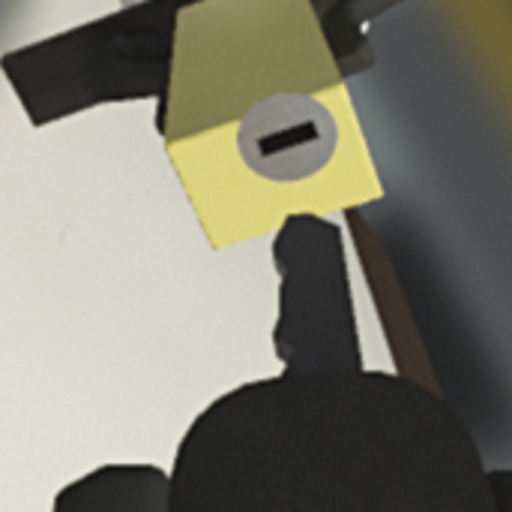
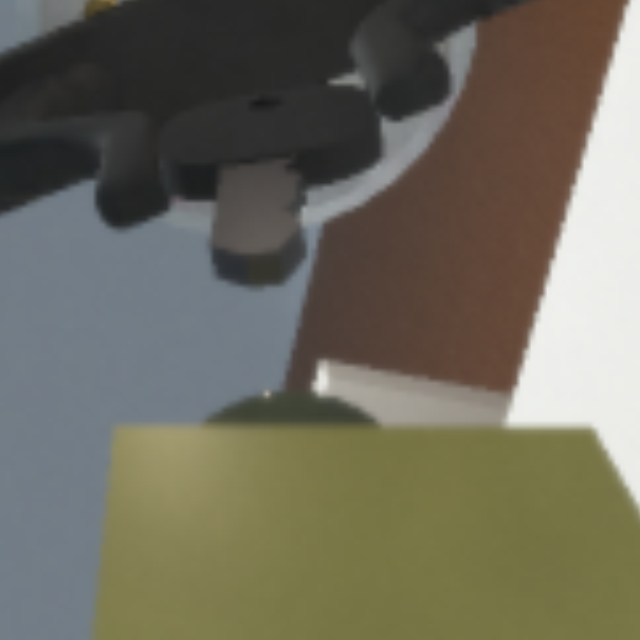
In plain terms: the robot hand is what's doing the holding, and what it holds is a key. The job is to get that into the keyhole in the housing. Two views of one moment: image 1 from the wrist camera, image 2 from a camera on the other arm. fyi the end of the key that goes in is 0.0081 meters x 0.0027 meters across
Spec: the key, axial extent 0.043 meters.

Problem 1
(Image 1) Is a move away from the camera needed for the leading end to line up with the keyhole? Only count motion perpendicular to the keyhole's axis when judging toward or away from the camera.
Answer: yes

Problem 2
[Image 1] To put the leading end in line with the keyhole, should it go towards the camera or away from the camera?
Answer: away

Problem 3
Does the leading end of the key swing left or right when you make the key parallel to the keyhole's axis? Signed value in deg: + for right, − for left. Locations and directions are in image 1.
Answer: -4

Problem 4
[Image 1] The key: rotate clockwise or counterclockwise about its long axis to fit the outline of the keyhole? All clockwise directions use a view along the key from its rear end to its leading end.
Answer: counterclockwise

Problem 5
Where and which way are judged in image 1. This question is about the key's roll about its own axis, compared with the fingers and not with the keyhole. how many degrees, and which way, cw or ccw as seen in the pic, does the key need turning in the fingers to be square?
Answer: 13° cw

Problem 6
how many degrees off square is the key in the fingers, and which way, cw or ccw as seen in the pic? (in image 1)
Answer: 13° ccw
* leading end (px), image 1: [300, 223]
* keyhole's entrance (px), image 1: [287, 138]
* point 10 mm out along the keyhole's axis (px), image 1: [295, 177]
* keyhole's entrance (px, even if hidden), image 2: [288, 500]
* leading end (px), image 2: [264, 269]
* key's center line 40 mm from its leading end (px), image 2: [270, 115]
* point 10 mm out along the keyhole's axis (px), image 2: [276, 411]
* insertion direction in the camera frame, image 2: [0.00, 0.36, -0.93]
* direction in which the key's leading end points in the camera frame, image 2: [-0.07, 0.36, -0.93]
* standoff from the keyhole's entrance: 24.4 mm
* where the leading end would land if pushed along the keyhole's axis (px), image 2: [289, 445]
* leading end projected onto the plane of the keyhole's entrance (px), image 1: [279, 116]
